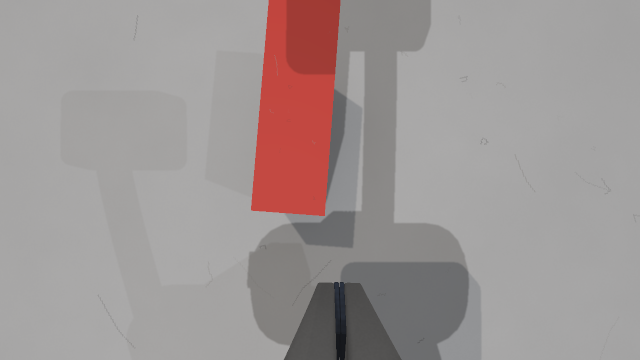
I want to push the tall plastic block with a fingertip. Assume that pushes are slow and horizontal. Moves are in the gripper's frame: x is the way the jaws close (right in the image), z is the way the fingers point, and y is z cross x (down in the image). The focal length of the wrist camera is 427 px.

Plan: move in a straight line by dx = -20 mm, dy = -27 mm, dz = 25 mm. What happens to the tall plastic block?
It slides, and turns clockwise by about 10° (seen from above).

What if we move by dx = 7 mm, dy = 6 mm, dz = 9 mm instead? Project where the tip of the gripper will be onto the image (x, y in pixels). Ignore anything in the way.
(357, 284)

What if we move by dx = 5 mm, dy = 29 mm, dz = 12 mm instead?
(347, 316)

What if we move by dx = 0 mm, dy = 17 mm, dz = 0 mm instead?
(337, 324)

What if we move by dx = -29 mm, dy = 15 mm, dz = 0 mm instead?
(255, 321)

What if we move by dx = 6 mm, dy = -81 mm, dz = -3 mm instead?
(376, 76)

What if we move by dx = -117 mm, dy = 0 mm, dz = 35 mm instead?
(47, 221)

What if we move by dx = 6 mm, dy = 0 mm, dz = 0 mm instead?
(356, 297)
